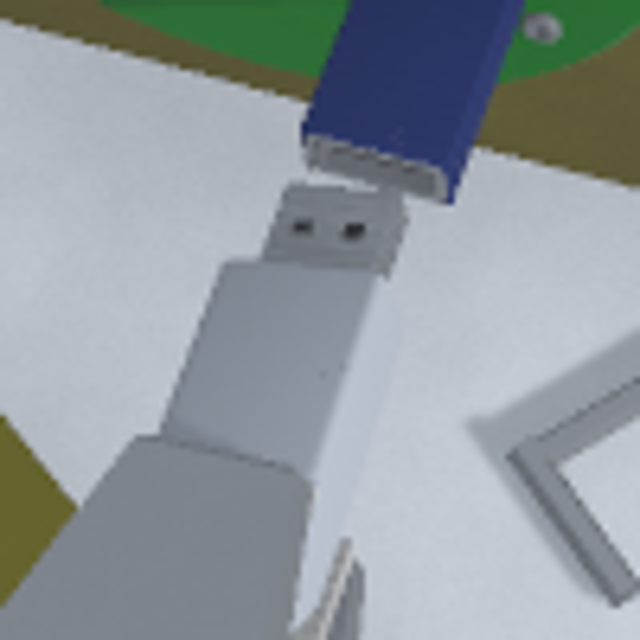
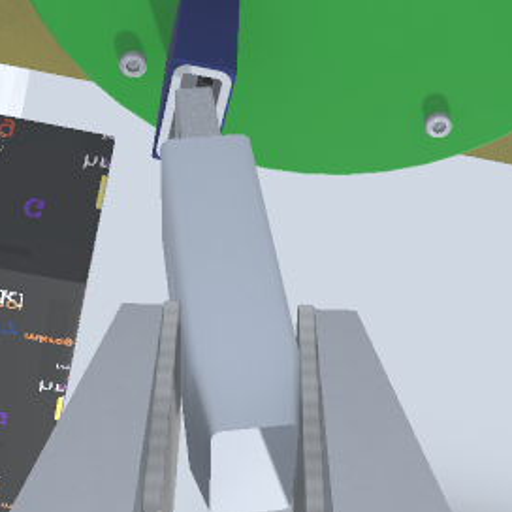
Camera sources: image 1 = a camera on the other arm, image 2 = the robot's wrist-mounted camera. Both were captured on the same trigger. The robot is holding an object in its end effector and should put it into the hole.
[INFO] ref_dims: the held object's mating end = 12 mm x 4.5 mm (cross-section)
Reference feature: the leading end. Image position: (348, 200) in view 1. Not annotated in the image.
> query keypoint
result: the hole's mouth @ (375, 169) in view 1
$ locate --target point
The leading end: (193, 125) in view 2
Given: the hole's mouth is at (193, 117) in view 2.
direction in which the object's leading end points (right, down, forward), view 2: [-0.13, -0.60, 0.79]
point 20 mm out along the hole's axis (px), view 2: (183, 212)
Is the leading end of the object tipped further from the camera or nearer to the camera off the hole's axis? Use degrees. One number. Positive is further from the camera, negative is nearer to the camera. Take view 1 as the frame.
+10.9
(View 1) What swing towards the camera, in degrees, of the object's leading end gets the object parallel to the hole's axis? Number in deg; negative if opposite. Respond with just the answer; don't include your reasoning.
+10.9
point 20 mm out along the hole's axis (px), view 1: (309, 343)
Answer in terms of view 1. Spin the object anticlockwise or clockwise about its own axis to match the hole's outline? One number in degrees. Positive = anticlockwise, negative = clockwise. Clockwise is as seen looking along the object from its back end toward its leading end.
-11.3
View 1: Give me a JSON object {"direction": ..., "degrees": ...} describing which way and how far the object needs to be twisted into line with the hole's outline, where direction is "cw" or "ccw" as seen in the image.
{"direction": "cw", "degrees": 11.3}
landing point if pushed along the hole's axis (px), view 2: (194, 107)
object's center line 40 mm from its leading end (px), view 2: (238, 386)
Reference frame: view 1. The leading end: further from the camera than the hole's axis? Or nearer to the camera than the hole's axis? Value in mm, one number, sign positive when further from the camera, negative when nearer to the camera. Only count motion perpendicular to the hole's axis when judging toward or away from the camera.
0
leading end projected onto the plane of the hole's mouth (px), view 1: (361, 165)
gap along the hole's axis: 4 mm
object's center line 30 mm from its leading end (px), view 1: (261, 447)
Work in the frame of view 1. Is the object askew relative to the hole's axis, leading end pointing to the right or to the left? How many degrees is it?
left, 1.4 deg
